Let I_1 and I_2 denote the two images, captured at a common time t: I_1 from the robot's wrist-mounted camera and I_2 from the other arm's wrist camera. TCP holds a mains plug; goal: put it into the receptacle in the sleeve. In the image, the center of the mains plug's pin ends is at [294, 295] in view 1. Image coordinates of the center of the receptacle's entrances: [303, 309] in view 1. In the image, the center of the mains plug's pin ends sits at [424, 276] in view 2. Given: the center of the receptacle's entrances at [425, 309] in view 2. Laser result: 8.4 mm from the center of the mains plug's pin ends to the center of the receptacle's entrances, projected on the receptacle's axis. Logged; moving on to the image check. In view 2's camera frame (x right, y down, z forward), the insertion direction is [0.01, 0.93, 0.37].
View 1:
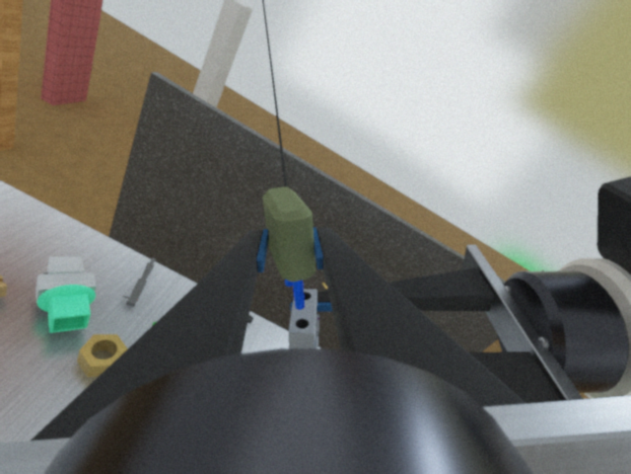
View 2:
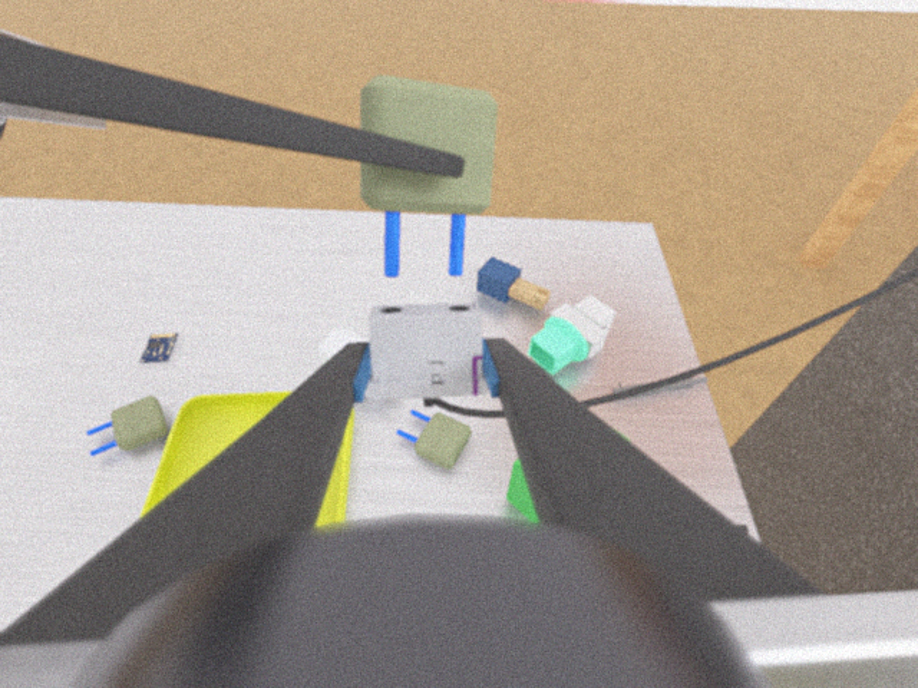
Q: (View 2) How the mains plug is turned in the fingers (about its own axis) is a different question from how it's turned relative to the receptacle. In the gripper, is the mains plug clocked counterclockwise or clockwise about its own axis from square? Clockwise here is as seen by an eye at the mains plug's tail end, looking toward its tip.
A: Counterclockwise
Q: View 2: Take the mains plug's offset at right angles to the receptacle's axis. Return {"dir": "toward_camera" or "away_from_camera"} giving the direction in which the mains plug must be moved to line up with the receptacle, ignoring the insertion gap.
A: {"dir": "toward_camera"}
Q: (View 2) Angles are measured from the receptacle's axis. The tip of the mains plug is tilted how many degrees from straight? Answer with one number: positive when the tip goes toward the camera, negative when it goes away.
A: +4°
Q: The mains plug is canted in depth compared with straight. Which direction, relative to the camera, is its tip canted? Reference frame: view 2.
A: Toward the camera
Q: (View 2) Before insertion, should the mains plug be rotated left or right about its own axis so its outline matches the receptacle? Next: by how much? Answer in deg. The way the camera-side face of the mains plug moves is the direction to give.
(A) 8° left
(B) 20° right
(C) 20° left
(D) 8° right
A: C
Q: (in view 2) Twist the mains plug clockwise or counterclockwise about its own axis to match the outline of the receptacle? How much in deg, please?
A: 20° clockwise
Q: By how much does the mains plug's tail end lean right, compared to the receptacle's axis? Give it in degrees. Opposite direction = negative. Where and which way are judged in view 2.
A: 4
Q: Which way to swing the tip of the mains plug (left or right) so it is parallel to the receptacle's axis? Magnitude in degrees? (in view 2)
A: 4° right
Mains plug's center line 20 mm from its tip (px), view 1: [291, 258]
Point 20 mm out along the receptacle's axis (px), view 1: [303, 275]
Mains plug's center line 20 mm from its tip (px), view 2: [427, 202]
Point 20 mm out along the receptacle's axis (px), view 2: [422, 236]
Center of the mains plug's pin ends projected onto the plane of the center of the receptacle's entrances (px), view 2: [425, 304]
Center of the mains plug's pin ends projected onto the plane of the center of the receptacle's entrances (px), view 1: [295, 308]
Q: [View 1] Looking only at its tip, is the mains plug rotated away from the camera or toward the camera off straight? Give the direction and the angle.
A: Toward the camera, 4°
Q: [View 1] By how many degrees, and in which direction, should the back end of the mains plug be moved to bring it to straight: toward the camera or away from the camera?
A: 4°, toward the camera
